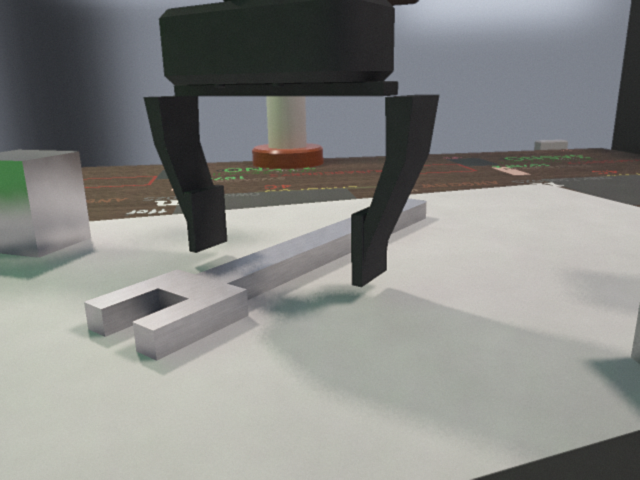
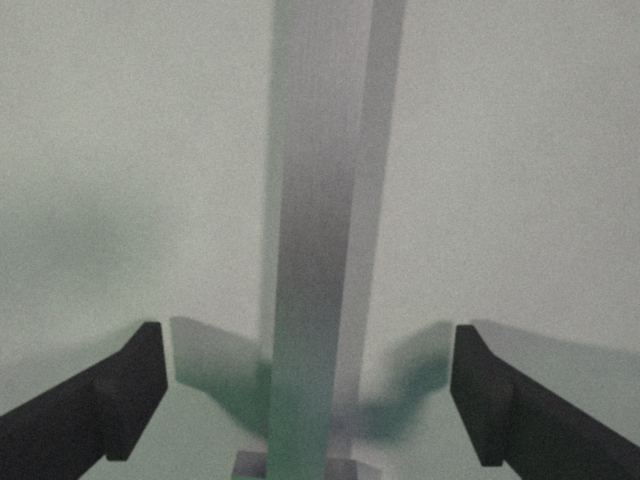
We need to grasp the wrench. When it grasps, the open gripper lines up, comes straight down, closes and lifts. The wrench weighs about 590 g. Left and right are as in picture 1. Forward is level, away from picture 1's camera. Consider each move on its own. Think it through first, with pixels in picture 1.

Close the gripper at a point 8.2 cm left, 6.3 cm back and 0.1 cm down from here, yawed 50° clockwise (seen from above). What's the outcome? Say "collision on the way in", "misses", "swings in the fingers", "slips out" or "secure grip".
Open fingertips: (104, 274) and (27, 376)
Their height above the table: 0.7 cm
Way in: clear.
The fingers overlap it by 0.6 cm from their tips.
They meet a corner or a slope.
That's too steep for friction to hold.
Answer: slips out

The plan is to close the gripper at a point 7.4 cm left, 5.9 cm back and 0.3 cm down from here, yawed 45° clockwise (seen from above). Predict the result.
Open fingertips: (114, 275) and (71, 372)
Their height above the table: 0.5 cm
Way in: clear.
The fingers overlap it by 0.7 cm from their tips.
Width at the pads: 2.3 cm
Once gripped, the pads press on it about 20° from head-on.
Weight: about 590 g
Center of mass: (301, 254), 11.0 cm horizontally from the middle of where it's gripped
That's more twist than the pads can resist.
Answer: It swings in the fingers, since they grip too far from its center of mass.

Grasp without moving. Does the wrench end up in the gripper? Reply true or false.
Open fingertips: (212, 247) and (363, 276)
Their height above the table: 0.8 cm
Way in: clear.
The fingers overlap it by 0.5 cm from their tips.
Width at the pads: 2.2 cm
Once gripped, the pads press on it head-on.
Weight: about 590 g
Center of mass: (301, 254), 1.8 cm horizontally from the middle of where it's gripped
The pads can hold that.
Answer: true

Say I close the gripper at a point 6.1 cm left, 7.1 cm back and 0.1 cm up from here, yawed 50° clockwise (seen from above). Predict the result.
Open fingertips: (141, 274) and (82, 380)
Their height above the table: 0.9 cm
Way in: clear.
The fingers overlap it by 0.3 cm from their tips.
Width at the pads: 2.6 cm
Once gripped, the pads press on it about 20° from head-on.
Weight: about 590 g
Center of mass: (301, 254), 9.9 cm horizontally from the middle of where it's gripped
That's more twist than the pads can resist.
Answer: It swings in the fingers, since they grip too far from its center of mass.

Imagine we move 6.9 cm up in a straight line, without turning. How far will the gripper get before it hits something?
Path of the gripper's tip: (281, 260) to (276, 127)
Height above the table: 0.8 cm to 7.7 cm
Nothing is in the way.
Answer: All the way
